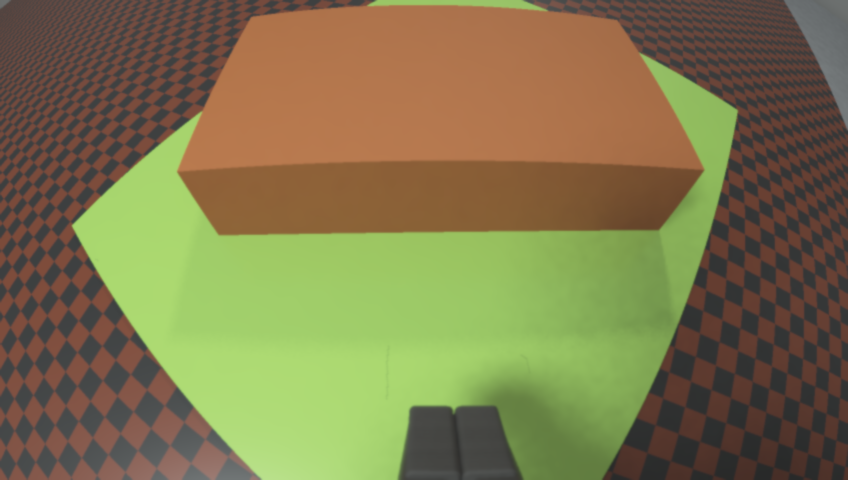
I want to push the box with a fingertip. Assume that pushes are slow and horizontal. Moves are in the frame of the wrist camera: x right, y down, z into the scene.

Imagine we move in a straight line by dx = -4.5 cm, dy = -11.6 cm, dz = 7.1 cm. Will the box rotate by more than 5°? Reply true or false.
true
